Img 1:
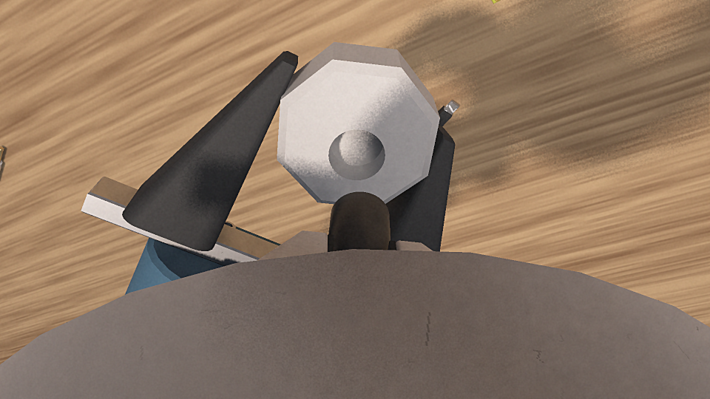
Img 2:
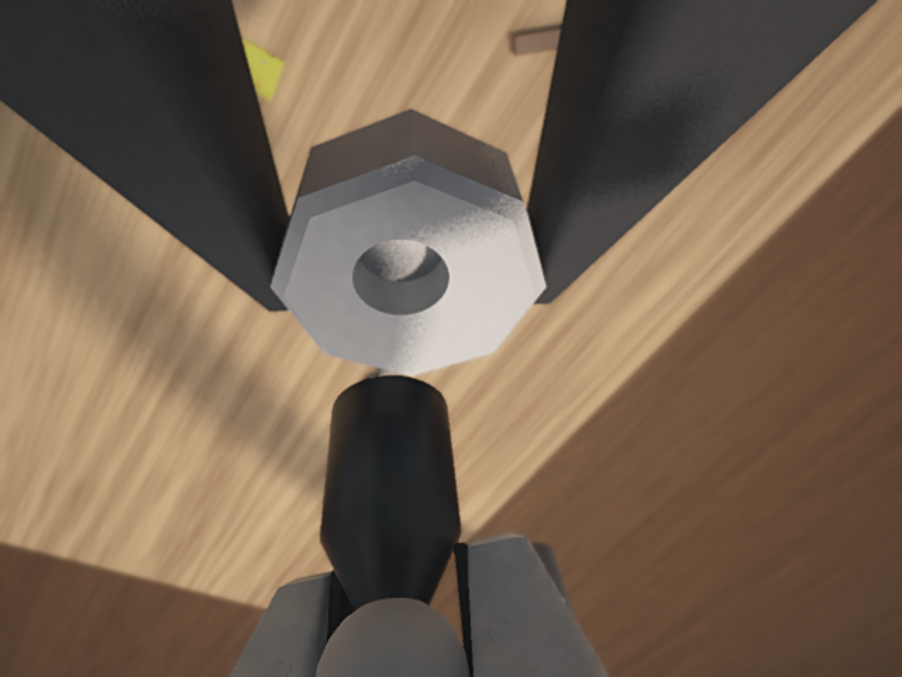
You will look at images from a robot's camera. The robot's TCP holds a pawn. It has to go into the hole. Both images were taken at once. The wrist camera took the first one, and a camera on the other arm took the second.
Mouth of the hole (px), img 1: (356, 155)
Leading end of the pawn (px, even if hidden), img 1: (360, 215)
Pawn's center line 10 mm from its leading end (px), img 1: (359, 244)
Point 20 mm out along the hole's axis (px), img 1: (357, 198)
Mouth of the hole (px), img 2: (401, 280)
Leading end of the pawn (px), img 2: (390, 410)
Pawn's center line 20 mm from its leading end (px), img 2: (392, 616)
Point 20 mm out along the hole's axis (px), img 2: (403, 393)
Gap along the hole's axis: 0.0234 m
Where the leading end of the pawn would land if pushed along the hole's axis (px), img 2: (390, 271)
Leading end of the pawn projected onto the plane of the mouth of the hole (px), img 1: (358, 163)
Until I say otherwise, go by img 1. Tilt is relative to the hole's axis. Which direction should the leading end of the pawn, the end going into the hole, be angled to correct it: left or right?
left
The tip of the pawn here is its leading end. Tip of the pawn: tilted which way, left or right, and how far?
2° to the right
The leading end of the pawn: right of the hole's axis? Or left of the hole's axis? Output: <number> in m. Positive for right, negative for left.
0.0004
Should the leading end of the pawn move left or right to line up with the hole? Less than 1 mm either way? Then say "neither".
neither
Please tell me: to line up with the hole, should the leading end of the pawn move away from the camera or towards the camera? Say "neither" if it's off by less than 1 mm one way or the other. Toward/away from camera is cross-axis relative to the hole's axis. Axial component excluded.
Towards
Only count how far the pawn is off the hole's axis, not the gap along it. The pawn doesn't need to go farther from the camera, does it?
No, it doesn't.
